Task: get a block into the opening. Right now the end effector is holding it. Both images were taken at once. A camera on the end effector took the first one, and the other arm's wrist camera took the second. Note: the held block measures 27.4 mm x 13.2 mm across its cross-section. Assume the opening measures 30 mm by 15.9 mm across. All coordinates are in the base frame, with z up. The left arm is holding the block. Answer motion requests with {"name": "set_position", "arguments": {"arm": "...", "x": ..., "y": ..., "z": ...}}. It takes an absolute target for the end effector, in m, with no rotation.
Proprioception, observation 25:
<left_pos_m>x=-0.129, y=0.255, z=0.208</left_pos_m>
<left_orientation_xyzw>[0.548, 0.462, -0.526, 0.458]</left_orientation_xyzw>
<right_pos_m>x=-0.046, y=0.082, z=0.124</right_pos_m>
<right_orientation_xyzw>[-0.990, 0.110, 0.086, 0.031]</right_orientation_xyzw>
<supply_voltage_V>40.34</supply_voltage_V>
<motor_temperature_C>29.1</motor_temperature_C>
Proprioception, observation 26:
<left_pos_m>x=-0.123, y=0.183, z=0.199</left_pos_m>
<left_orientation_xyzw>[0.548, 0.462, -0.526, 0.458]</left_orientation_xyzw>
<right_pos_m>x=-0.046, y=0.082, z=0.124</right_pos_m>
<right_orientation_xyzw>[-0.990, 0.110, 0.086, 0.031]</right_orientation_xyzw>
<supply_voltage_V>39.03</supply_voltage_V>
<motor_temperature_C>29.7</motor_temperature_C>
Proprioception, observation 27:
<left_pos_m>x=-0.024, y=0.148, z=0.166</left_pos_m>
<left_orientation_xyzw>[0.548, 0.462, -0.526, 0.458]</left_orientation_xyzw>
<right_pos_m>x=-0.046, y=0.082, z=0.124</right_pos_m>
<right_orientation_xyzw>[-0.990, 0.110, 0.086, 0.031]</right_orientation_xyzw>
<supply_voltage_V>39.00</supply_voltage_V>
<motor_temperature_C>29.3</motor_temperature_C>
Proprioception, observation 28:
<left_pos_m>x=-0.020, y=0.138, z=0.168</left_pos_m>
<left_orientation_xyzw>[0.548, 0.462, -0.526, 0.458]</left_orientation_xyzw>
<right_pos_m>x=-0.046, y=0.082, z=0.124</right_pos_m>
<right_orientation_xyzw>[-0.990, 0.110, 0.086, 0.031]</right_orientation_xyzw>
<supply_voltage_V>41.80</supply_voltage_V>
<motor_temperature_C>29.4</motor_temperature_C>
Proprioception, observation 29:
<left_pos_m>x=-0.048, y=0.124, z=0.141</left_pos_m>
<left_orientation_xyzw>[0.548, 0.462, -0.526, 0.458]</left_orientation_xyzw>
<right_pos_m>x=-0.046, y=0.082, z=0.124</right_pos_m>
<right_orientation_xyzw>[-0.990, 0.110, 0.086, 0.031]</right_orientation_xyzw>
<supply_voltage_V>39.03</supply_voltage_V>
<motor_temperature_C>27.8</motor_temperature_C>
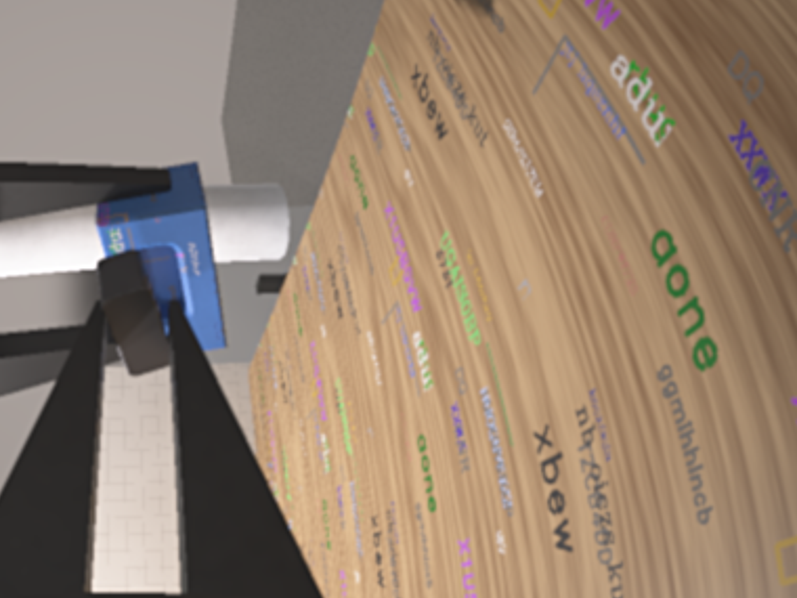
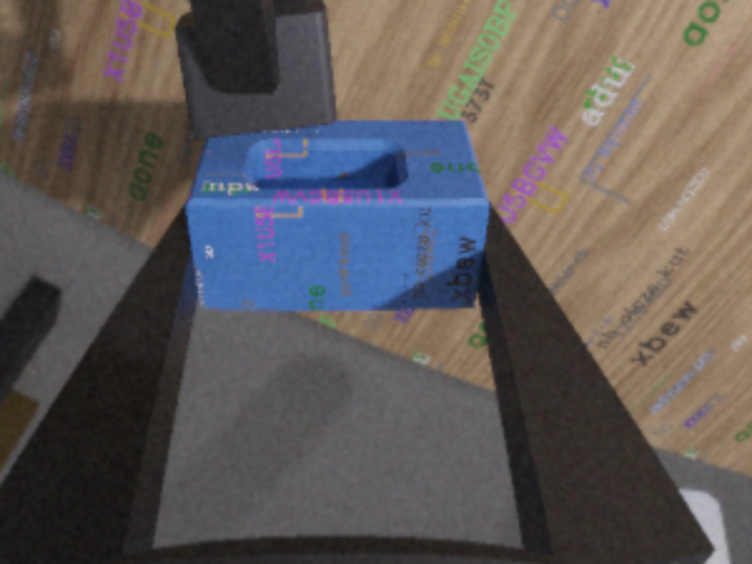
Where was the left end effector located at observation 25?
x=-0.129, y=0.255, z=0.208
